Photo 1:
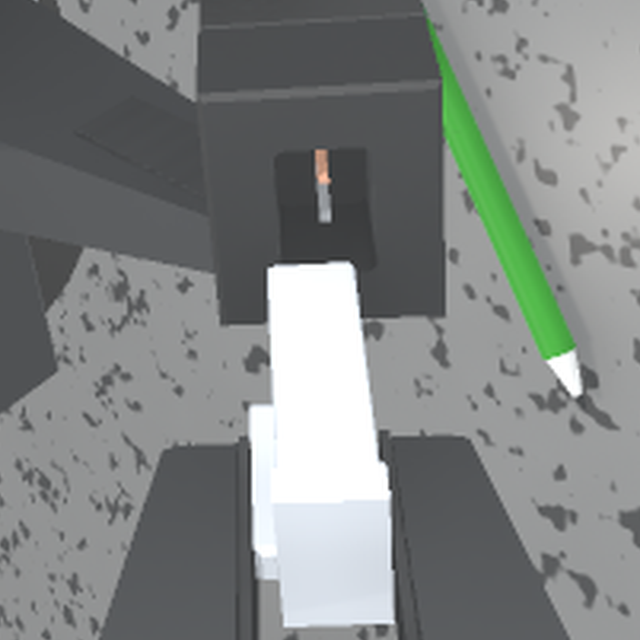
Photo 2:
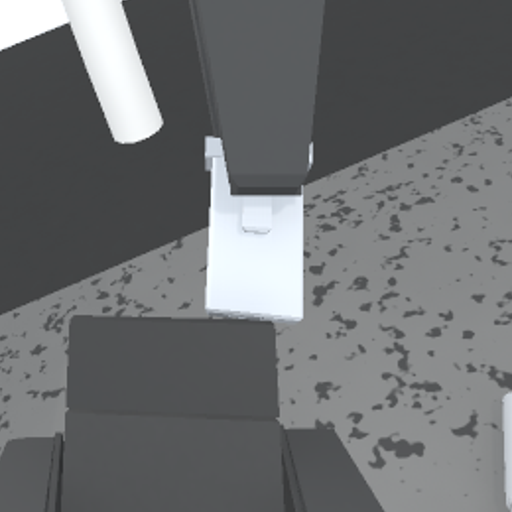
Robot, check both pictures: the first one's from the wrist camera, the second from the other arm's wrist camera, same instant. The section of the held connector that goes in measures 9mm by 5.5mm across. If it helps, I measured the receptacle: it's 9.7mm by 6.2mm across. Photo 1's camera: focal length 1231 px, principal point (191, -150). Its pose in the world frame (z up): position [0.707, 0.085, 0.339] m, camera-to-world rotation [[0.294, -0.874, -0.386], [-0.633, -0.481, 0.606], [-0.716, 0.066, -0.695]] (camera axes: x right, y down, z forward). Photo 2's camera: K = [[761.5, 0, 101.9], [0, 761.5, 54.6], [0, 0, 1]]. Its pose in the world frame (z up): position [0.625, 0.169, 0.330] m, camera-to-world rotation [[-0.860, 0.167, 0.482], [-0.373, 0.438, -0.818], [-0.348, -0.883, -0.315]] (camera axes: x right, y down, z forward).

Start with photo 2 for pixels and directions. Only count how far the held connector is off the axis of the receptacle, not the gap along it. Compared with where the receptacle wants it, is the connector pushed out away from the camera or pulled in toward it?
Pulled in

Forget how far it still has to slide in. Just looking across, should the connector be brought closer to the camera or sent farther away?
farther away

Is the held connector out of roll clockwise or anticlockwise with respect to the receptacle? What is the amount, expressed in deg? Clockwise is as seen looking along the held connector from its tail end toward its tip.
0°

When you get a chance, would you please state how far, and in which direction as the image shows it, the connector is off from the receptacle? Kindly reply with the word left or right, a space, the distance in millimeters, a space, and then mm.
right 7.5 mm

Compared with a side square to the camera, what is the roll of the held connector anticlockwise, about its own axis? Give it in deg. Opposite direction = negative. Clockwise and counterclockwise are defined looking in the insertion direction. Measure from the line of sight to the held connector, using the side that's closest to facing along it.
2
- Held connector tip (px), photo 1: (313, 311)
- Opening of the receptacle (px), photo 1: (326, 213)
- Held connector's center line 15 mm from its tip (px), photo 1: (332, 531)
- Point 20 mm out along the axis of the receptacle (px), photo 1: (354, 491)
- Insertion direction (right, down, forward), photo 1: [0.03, -0.39, 0.92]
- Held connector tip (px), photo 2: (252, 318)
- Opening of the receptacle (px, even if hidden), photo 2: (174, 322)
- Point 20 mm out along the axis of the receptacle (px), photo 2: (174, 127)
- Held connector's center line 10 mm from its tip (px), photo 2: (255, 214)
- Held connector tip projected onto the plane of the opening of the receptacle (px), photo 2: (252, 323)
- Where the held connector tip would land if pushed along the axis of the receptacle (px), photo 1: (312, 306)
